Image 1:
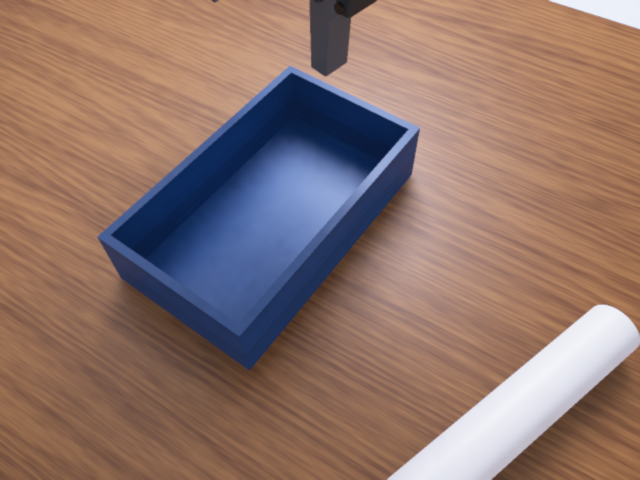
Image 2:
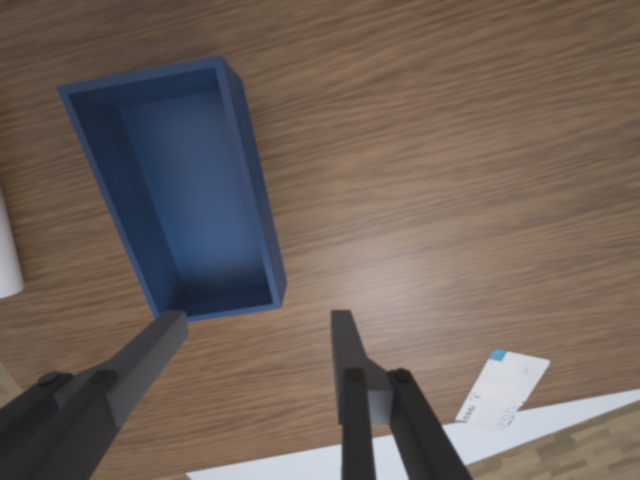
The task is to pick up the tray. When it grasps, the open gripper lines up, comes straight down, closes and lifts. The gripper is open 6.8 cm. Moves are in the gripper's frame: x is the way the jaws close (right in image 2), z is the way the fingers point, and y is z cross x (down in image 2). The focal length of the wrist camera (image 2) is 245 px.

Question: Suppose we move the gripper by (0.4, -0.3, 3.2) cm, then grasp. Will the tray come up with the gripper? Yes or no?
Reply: No
